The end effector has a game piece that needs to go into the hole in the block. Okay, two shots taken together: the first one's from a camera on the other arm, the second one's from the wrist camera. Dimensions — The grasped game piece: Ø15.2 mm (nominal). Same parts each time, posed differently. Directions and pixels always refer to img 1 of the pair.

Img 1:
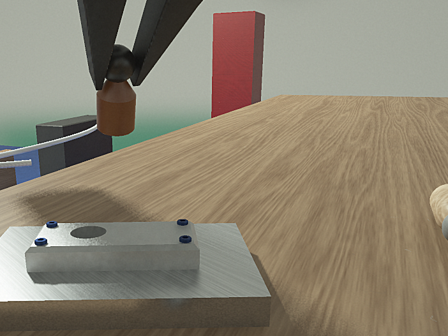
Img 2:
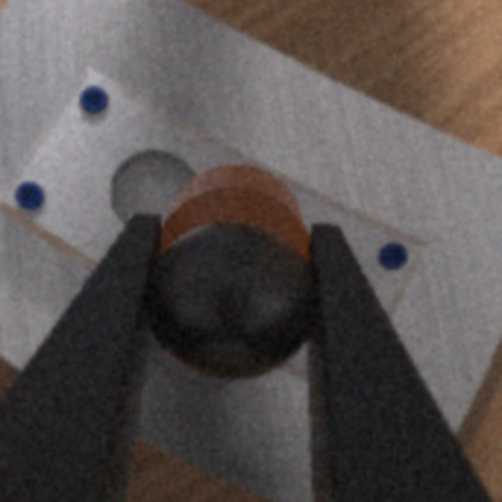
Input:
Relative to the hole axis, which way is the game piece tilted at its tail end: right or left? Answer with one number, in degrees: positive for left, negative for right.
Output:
-3
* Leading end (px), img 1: [115, 127]
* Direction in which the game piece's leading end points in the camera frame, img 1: [-0.08, 0.79, 0.60]
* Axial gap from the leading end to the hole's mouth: 46 mm

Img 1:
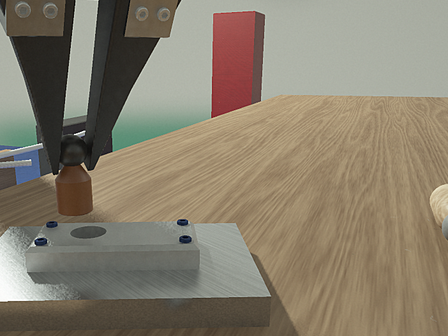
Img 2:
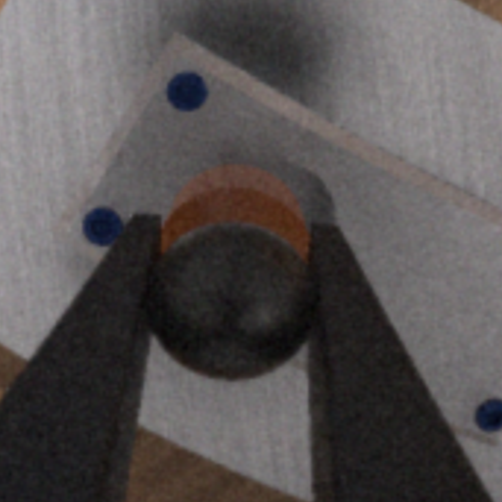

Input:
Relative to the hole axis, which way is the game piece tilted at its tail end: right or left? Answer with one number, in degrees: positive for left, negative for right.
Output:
0
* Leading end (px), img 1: [75, 211]
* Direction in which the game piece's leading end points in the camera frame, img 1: [0.01, 0.95, 0.30]
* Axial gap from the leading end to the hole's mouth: 10 mm

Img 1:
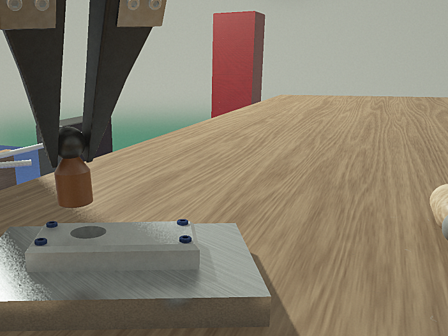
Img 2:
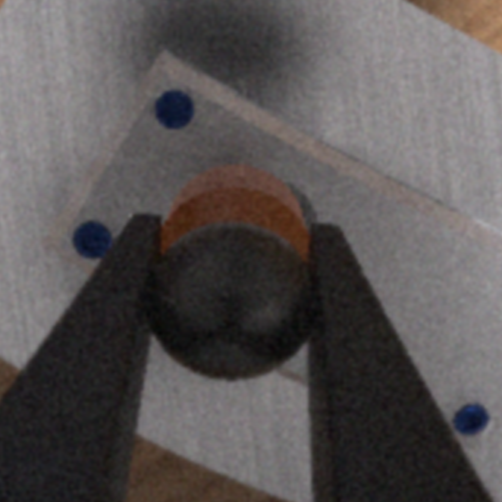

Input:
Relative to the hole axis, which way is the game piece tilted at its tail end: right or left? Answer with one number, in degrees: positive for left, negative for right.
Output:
2
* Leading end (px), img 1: [75, 202]
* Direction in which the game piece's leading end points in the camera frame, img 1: [0.05, 0.95, 0.32]
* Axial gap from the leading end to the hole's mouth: 13 mm

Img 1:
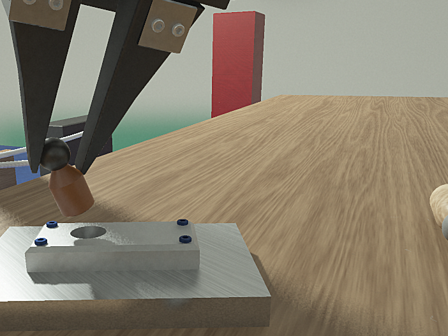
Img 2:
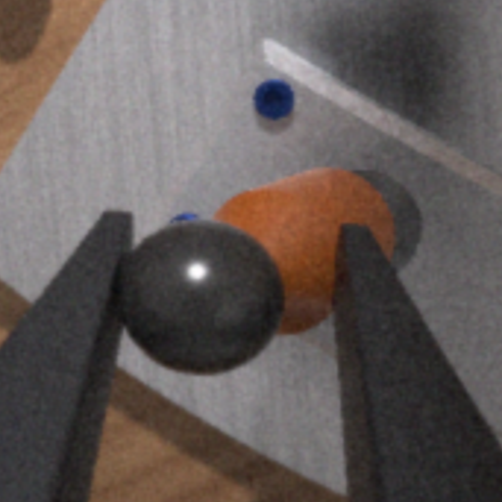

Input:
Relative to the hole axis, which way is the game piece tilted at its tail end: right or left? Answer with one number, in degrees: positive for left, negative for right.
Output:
19
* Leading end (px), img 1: [78, 207]
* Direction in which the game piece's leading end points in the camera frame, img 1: [0.31, 0.83, 0.46]
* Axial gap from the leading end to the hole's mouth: 11 mm
